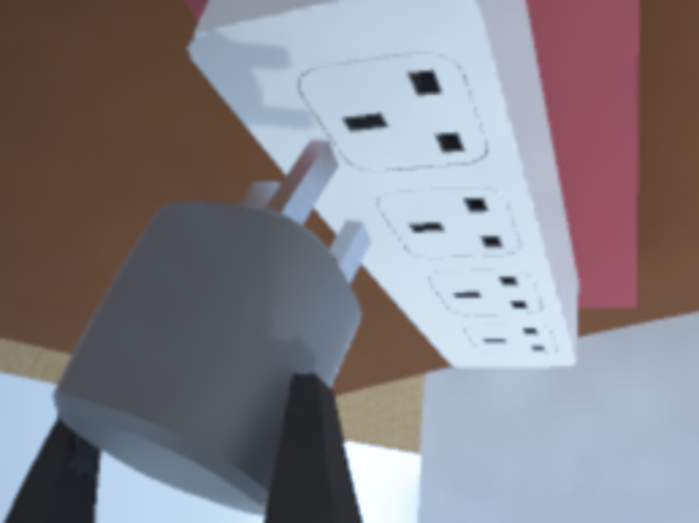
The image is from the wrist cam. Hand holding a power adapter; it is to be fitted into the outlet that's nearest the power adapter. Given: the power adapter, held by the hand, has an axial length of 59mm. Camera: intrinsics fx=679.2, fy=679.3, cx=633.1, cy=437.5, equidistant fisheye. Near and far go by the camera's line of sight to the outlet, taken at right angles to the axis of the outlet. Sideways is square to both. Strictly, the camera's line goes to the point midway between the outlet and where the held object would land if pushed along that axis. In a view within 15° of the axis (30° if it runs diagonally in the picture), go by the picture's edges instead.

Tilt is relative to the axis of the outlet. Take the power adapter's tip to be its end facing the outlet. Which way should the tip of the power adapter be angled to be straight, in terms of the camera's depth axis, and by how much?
Toward the camera, 6°

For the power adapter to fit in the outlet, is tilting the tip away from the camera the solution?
No

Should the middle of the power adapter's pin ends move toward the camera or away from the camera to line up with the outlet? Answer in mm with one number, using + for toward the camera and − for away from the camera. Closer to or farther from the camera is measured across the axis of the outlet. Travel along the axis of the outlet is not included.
-3

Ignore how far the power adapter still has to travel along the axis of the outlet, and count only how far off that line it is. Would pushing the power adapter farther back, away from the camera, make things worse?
No

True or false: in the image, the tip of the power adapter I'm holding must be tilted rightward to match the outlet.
False

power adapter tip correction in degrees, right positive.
-17

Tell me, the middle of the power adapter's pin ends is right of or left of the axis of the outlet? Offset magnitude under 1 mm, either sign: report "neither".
left
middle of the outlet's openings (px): [396, 118]
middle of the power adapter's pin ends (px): [303, 188]
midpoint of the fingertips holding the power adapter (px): [190, 384]
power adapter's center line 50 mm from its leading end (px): [181, 415]
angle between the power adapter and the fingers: 14 degrees
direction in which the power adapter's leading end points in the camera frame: [0.21, -0.89, 0.40]
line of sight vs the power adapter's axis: 57 degrees
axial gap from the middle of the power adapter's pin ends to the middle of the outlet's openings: 23 mm
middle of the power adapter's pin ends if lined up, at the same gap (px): [380, 208]
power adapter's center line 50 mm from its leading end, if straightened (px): [265, 442]
